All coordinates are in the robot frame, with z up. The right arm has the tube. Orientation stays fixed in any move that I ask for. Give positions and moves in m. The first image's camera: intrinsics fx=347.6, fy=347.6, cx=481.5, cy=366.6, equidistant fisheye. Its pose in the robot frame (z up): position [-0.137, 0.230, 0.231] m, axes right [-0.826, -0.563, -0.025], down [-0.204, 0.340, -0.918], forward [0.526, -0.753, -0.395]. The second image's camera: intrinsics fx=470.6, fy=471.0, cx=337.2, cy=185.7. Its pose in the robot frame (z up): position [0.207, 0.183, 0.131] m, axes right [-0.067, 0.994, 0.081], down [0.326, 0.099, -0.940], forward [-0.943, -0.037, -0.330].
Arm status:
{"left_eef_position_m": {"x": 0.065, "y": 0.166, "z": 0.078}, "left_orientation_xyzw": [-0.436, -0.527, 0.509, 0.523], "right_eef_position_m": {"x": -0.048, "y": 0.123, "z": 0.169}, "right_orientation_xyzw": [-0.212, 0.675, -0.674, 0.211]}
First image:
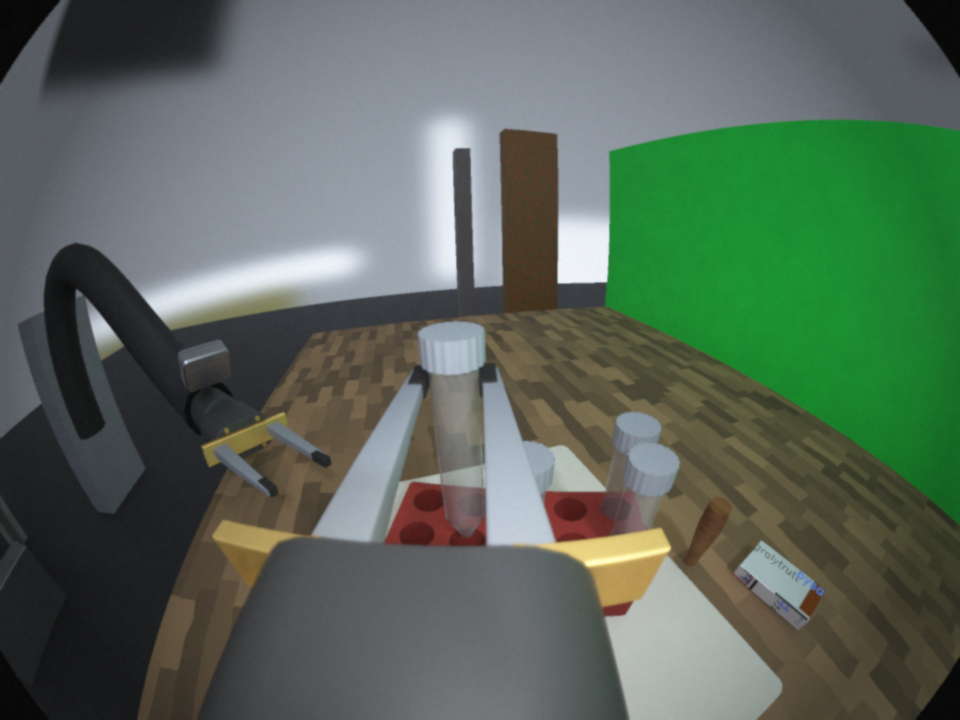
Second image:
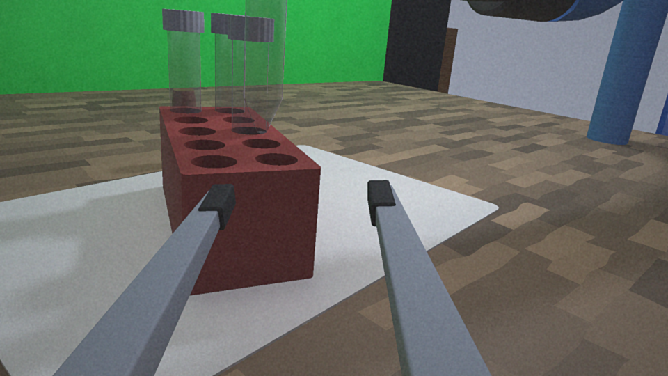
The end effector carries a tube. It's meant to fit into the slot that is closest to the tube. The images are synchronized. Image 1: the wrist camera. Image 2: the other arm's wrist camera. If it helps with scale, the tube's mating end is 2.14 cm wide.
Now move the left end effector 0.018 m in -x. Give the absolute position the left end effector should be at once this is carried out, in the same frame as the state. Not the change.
{"x": 0.047, "y": 0.166, "z": 0.078}
